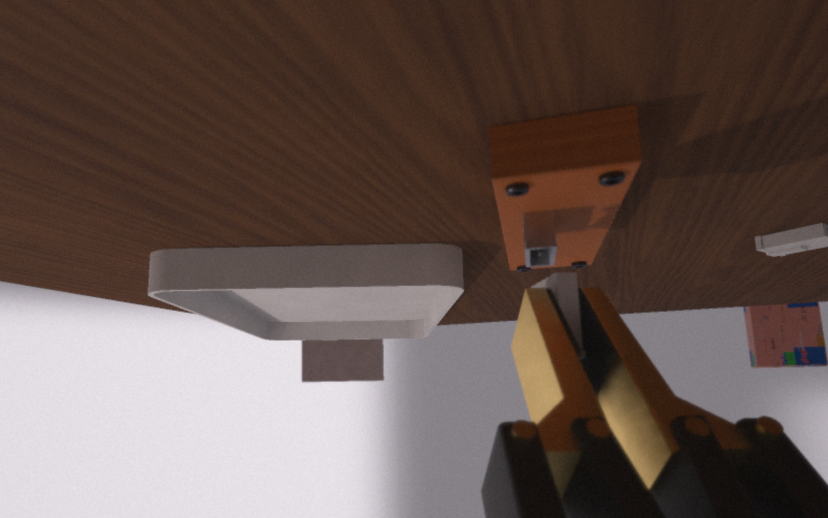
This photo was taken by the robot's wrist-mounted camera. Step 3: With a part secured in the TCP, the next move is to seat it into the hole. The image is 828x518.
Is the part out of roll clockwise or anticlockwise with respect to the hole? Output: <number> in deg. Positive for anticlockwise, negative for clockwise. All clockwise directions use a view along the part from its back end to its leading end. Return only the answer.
-19
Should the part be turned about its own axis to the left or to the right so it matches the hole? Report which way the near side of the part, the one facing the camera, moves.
Left
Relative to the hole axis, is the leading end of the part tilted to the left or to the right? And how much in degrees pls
0°
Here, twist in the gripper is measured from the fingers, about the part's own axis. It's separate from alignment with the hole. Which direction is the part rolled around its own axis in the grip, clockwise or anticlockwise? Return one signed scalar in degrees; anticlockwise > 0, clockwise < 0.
0
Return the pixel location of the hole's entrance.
(540, 257)
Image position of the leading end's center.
(552, 279)
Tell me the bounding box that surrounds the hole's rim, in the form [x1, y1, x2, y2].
[529, 247, 551, 266]
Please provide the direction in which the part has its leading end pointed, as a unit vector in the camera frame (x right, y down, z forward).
[-0.01, -0.99, 0.17]
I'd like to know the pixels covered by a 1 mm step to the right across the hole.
3.6
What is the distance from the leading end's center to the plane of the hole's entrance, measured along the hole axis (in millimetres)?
6.6 mm
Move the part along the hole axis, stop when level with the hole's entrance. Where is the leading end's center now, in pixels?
(550, 257)
